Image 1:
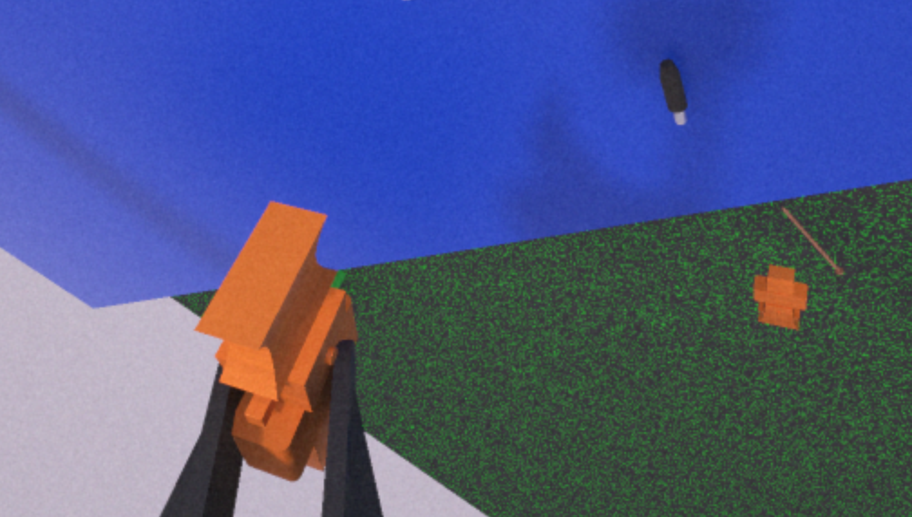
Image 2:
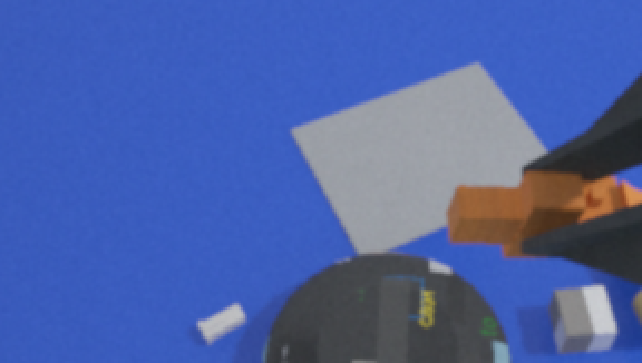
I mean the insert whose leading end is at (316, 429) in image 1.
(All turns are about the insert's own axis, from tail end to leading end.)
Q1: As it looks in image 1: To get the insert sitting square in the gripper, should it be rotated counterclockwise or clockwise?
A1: counterclockwise
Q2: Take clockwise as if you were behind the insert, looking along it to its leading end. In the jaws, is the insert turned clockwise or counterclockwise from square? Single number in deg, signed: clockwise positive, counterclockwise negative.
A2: 19
